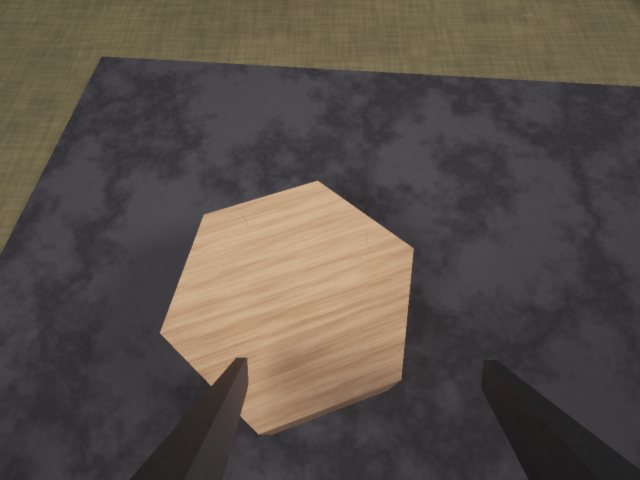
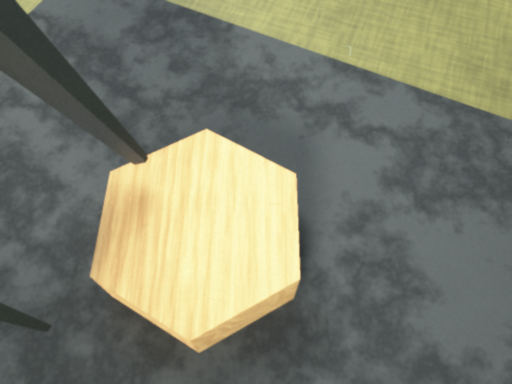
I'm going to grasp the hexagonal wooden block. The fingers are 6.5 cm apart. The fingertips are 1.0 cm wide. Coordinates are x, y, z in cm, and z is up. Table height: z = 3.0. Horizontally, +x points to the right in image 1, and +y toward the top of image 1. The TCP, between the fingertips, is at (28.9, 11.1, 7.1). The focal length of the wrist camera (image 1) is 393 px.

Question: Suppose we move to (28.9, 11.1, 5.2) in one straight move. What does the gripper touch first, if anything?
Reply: The hexagonal wooden block

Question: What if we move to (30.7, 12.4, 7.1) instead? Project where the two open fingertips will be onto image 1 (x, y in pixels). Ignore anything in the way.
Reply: (313, 322) and (536, 324)

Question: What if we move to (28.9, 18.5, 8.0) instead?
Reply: (261, 141) and (451, 141)

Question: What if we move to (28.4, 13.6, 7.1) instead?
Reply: (239, 286) and (452, 287)
